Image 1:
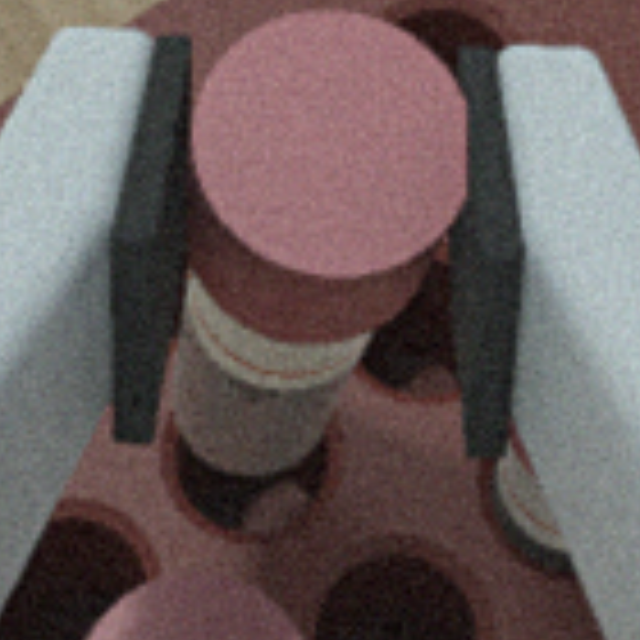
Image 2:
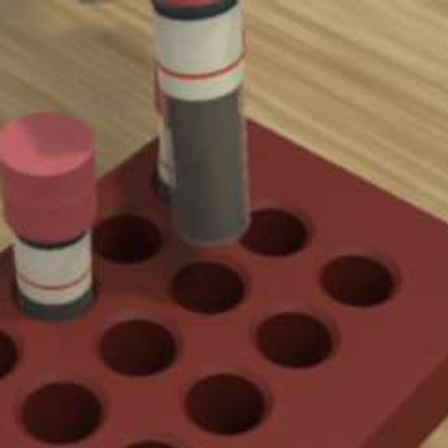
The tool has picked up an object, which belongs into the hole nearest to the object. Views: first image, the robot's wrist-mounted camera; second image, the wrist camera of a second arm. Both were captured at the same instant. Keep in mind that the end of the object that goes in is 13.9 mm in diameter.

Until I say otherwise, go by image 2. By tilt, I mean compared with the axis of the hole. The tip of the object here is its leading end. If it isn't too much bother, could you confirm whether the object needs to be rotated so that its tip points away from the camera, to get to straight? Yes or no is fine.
Yes
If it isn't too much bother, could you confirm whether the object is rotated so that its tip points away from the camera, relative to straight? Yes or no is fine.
No
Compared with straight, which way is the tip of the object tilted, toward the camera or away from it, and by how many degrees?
Toward the camera, 5°
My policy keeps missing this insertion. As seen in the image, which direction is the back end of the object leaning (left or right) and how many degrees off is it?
Left, 7 degrees
